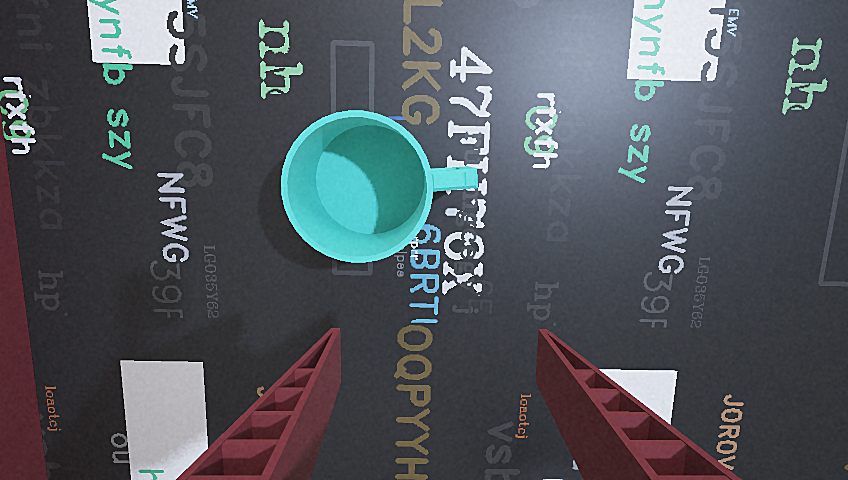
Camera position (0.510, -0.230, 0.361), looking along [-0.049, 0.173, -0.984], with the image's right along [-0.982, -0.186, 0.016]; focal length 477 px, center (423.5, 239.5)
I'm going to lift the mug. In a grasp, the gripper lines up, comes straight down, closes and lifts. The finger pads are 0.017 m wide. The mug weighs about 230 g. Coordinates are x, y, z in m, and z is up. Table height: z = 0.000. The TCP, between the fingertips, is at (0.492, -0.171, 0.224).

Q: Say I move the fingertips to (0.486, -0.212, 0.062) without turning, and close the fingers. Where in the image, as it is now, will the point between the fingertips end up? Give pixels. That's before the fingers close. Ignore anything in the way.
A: (449, 188)

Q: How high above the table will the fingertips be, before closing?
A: 0.062 m

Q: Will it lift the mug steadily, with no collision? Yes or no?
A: Yes

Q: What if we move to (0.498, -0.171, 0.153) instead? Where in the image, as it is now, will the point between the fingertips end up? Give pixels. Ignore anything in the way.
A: (417, 287)

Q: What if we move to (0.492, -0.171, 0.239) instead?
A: (441, 378)

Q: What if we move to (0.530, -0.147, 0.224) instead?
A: (304, 406)
